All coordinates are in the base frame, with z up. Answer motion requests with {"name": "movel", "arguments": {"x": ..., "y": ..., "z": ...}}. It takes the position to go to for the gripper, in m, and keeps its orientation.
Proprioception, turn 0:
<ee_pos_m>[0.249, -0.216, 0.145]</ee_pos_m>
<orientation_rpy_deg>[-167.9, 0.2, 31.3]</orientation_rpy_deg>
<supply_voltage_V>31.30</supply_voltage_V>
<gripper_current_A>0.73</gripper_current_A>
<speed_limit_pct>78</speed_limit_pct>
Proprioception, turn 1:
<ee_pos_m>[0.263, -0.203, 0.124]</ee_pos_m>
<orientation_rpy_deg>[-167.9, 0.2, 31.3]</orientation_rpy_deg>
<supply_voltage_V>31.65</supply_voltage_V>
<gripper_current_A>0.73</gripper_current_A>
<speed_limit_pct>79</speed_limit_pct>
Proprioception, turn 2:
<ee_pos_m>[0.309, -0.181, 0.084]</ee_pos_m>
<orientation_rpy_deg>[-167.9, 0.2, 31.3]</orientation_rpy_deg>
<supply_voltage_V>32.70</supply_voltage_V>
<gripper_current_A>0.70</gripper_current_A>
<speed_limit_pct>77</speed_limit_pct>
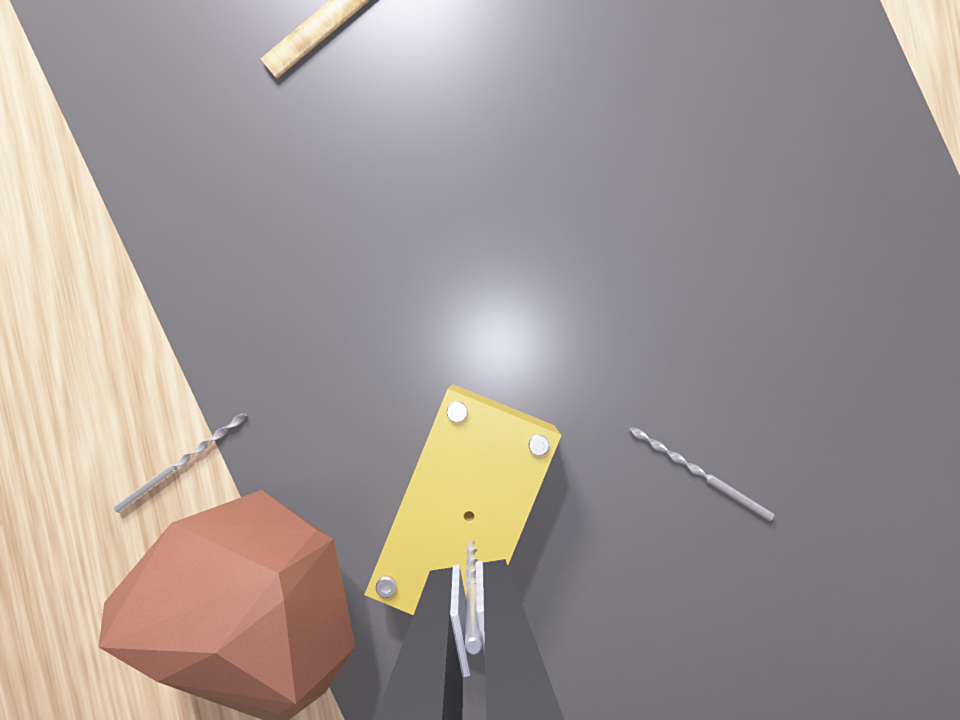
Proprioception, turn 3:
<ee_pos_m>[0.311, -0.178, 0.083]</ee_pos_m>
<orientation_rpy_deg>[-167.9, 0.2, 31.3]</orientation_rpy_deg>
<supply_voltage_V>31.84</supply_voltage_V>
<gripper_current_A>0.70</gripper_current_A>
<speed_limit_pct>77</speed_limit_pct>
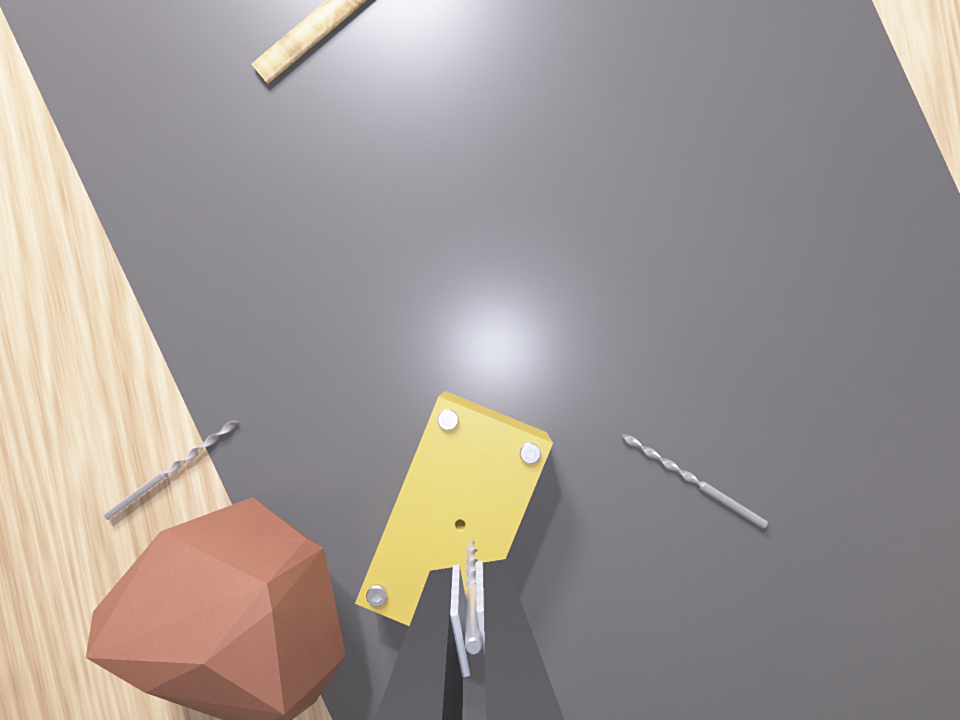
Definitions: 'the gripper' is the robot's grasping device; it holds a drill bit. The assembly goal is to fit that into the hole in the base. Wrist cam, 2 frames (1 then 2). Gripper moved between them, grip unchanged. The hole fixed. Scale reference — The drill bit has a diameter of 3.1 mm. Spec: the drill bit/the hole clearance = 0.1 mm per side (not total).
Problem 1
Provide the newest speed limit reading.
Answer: 77%
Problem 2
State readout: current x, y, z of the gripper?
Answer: [0.311, -0.178, 0.083]
